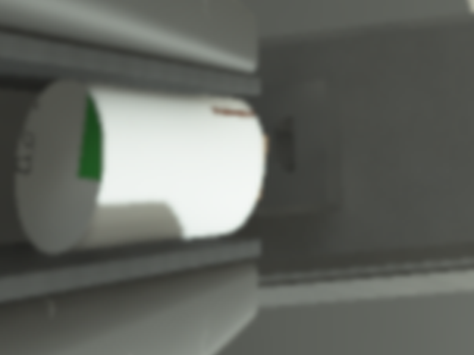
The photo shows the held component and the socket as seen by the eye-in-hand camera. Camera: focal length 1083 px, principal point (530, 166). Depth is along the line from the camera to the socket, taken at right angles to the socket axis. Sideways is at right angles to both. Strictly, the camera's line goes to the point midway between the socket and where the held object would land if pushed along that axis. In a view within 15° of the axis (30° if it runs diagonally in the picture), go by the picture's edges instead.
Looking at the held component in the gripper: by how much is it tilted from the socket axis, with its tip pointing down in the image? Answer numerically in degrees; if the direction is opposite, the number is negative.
-11
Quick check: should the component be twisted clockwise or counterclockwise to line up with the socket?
counterclockwise
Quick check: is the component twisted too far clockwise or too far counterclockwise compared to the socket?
clockwise
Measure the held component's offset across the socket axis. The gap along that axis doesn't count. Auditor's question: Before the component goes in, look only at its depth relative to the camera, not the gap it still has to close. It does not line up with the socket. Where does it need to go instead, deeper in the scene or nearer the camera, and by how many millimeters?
Deeper in the scene, 9.3 mm
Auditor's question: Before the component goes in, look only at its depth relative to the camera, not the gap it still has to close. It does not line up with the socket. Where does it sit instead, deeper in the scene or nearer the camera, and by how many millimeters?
Nearer the camera, 9.3 mm
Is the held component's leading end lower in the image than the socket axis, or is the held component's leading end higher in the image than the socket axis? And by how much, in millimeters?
3.5 mm lower
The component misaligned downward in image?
Yes
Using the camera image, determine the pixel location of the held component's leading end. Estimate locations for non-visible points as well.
(254, 166)
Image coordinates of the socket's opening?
(284, 144)
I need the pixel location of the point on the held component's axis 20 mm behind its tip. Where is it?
(140, 166)
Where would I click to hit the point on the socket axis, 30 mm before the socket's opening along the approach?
(157, 77)
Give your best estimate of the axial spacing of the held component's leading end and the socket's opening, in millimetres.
22.6
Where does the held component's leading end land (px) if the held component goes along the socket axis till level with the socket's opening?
(335, 202)
